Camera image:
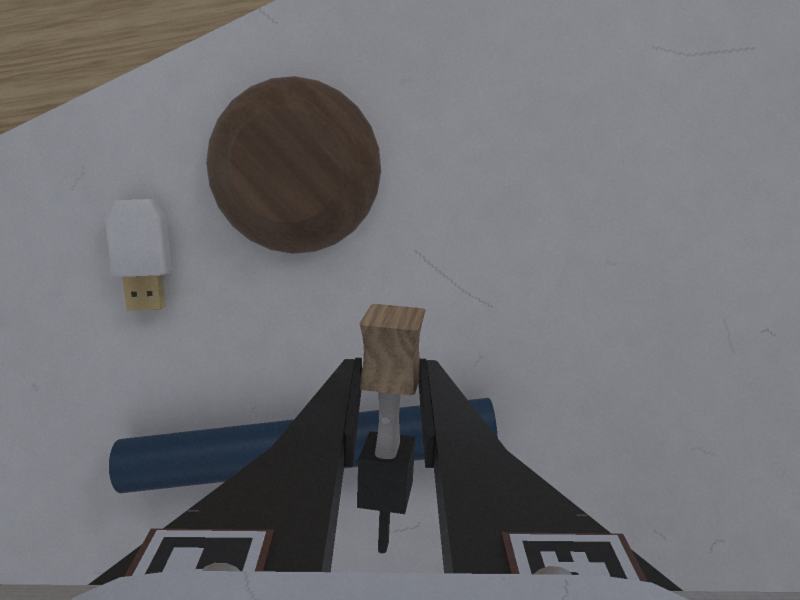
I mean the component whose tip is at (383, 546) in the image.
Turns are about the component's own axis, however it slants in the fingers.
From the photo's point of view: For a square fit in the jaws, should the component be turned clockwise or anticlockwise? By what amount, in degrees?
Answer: 9 degrees anticlockwise
